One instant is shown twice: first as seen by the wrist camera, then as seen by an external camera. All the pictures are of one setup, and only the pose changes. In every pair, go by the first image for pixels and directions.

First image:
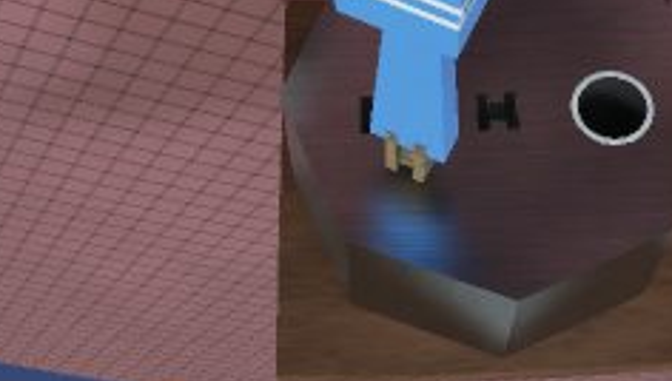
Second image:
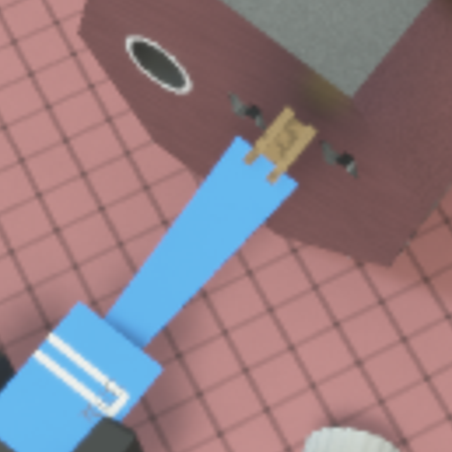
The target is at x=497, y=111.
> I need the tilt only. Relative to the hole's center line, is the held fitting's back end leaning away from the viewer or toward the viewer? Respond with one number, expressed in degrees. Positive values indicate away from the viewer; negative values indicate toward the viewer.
0

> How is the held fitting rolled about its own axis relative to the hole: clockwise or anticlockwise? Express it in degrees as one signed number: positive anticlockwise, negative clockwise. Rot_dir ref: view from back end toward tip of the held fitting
-27

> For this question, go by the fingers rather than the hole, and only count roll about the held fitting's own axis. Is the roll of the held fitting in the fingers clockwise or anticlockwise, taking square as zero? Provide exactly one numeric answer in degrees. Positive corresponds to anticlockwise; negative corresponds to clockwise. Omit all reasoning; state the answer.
-27
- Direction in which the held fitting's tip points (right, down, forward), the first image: [0.00, 0.59, 0.80]

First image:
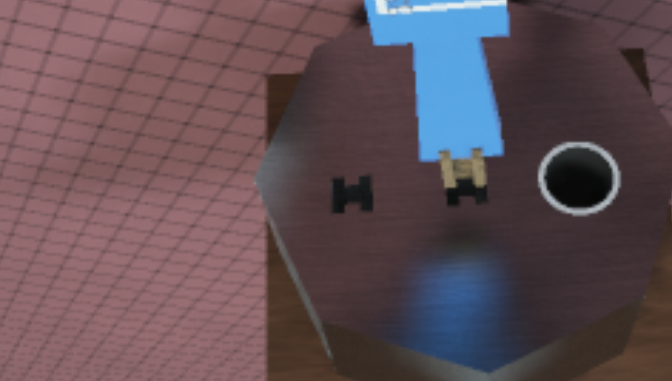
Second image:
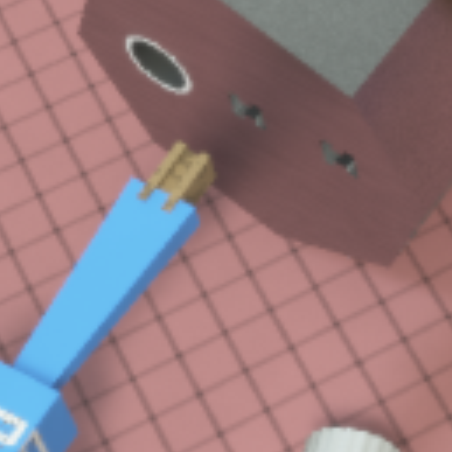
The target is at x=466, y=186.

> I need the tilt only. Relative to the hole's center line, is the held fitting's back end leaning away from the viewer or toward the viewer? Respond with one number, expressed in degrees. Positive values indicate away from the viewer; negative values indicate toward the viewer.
+1

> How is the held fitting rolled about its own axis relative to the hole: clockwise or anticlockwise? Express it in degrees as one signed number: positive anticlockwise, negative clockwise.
-2
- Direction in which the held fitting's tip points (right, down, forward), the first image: [0.12, 0.62, 0.78]

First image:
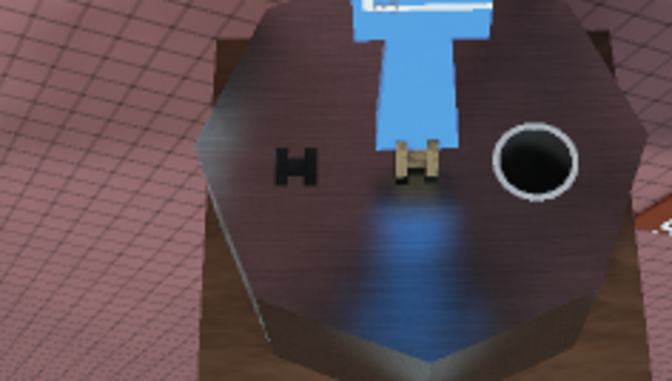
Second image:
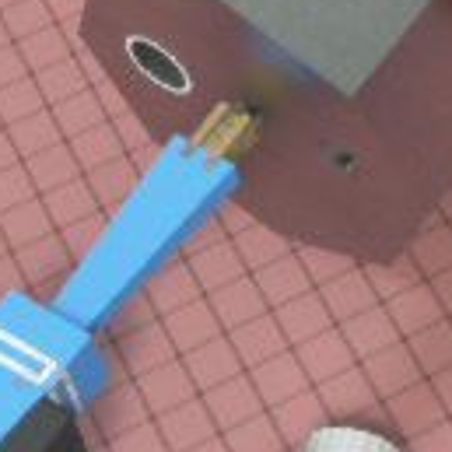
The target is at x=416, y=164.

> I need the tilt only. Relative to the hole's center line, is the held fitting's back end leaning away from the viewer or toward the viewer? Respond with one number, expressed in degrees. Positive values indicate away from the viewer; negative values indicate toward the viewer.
0

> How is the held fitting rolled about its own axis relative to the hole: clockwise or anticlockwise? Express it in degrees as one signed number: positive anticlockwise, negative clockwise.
0
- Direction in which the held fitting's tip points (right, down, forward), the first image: [0.01, 0.59, 0.80]
